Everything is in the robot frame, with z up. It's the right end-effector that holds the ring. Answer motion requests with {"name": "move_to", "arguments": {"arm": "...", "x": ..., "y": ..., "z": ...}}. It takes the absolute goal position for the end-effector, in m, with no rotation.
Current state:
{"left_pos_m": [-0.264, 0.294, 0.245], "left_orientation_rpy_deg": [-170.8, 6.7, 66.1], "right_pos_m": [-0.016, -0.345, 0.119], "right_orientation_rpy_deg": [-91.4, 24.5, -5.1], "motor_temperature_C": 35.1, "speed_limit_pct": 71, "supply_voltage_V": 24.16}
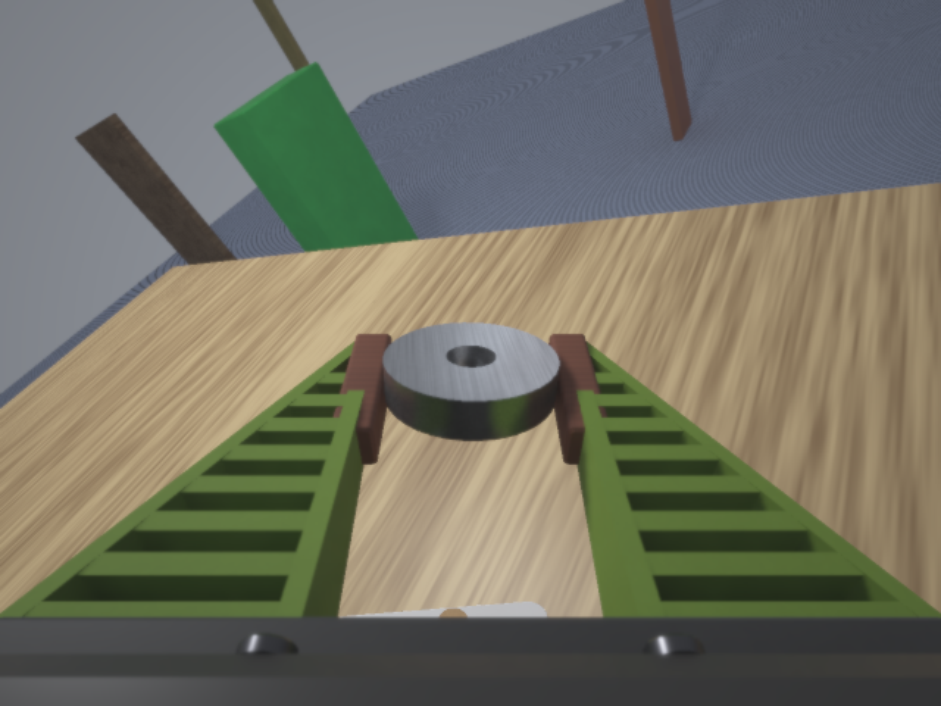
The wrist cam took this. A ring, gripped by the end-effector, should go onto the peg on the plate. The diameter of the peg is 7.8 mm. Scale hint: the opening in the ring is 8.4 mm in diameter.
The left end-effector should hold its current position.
{"name": "move_to", "arguments": {"arm": "left", "x": -0.264, "y": 0.294, "z": 0.245}}
